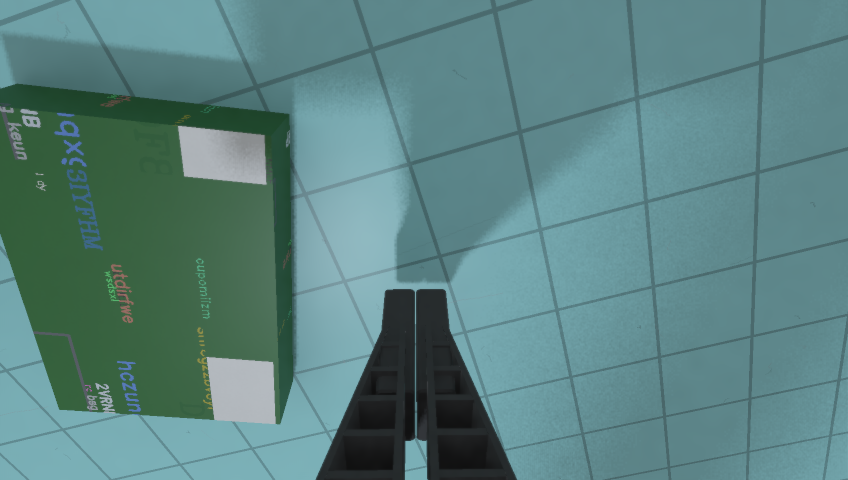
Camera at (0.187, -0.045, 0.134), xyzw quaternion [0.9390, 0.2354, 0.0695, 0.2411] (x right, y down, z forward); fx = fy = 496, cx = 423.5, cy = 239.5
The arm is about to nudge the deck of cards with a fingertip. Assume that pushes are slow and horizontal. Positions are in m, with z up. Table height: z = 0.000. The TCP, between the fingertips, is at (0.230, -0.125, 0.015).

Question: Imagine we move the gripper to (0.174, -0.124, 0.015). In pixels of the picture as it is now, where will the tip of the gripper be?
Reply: (233, 230)

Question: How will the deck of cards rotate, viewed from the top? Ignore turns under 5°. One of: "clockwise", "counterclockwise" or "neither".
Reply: counterclockwise
